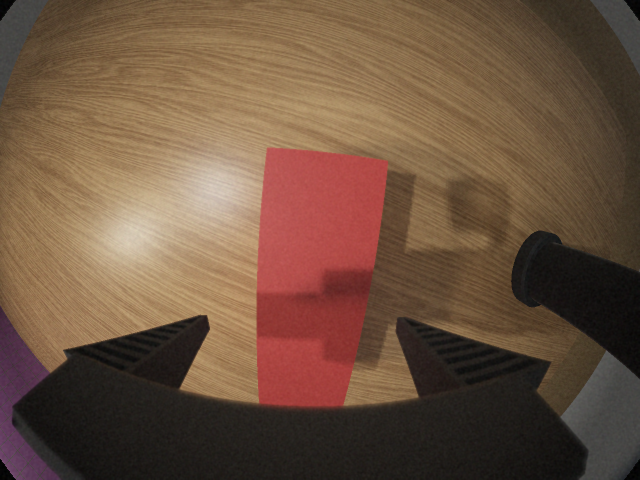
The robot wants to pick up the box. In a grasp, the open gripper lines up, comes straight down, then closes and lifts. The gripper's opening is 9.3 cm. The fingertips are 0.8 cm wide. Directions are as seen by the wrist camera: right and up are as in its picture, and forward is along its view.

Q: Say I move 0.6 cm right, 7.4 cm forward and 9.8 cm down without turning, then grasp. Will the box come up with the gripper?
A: No
